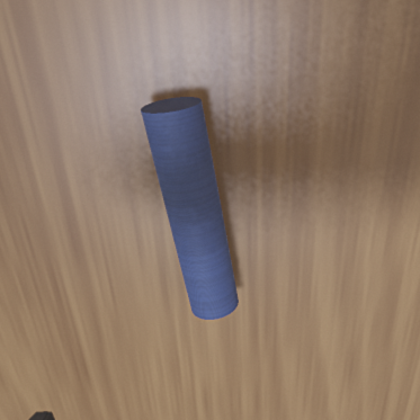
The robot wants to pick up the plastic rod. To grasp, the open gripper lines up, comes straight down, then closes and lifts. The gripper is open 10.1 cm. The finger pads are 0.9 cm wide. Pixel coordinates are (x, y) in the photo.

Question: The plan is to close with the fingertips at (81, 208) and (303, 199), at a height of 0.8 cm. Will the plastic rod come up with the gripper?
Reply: Yes
